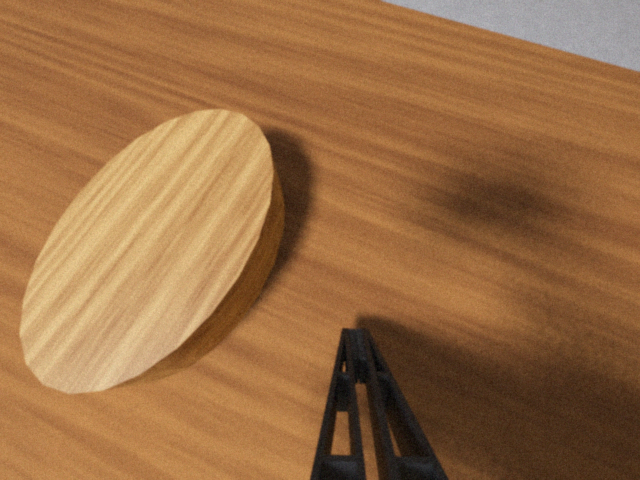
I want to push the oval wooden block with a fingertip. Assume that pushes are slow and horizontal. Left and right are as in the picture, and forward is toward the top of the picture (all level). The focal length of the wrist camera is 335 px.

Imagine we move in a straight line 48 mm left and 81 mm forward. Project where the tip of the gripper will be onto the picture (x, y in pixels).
[247, 160]

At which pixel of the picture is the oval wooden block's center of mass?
[176, 246]

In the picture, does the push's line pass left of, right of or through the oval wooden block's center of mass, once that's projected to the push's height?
Right of it

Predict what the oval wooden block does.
It slides, and turns counterclockwise by about 30° (seen from above).
